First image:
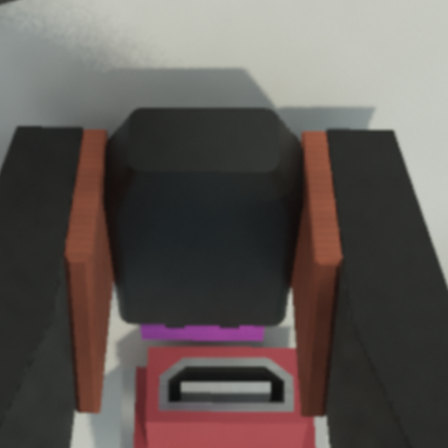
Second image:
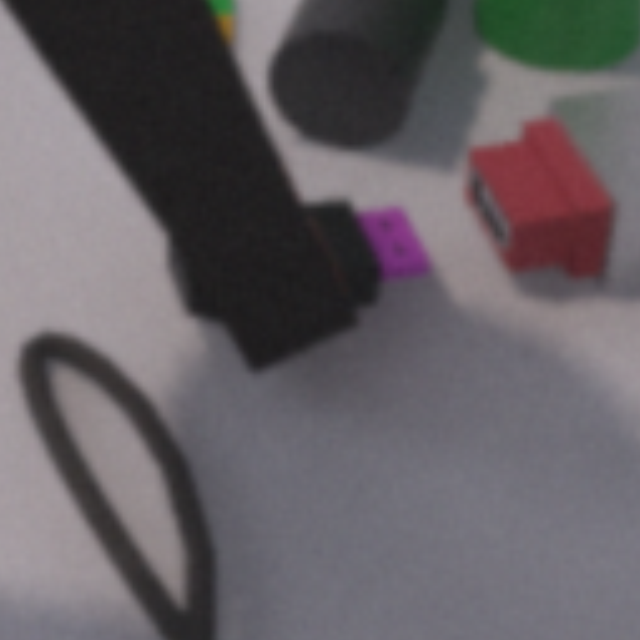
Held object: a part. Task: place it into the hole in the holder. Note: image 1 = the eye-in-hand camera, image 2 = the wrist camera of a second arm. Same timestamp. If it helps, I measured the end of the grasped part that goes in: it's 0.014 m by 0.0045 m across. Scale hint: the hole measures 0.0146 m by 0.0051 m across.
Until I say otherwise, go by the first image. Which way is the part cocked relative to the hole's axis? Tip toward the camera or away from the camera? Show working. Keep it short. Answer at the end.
If it were straight, the part would be seen about 28° from end-on
It's seen about 24° from end-on
Its rear end leans 28 - 24 = 4° toward the camera, so its tip points away from the camera
Final answer: Away
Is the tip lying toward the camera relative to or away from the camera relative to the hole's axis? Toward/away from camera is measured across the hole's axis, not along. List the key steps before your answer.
The first image: tip at [202, 323], hole at [226, 384]
The second image: tip at [416, 244], hole at [488, 210]
Let g be the gap along the axis, d the offset away from the first image's camera, and s the offset to the right in the first image
s ≈ -3.1 mm
In the first image it looks 6.9 mm out along the axis: 0.42 g + 0.91 d + 0.02 s = 6.9
In the second image it looks 12.3 mm out along the axis: 0.94 g + 0.23 d + 0.24 s = 12.3
Solving: g = 13.5 mm, d = 1.4 mm
Final answer: Away
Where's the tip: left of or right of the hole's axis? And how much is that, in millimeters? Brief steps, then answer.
Tip at [202, 323], hole at [226, 384]
Gap along the axis ≈ 13.4 mm
Pushed straight in, it lands at [201, 372]
Its miss has a component of 24.9 px left
Scale that way ≈ 7.96 px/mm
Offset = 24.9 / 7.96 = 3.1 mm
Final answer: 3.1 mm left
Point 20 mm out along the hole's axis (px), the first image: [230, 308]
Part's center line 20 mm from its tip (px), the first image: [202, 243]
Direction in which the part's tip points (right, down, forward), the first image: [0.03, 0.42, 0.91]
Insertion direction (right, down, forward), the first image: [0.02, 0.47, 0.88]
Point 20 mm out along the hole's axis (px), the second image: [371, 231]
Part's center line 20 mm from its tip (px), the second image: [297, 259]
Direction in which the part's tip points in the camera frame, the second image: [0.96, -0.11, 0.26]
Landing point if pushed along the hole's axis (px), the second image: [494, 229]
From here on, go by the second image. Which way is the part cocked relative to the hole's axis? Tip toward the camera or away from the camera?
Away
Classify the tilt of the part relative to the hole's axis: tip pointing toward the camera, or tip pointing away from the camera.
Away
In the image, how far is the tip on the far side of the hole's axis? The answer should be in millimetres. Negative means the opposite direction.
-1.1
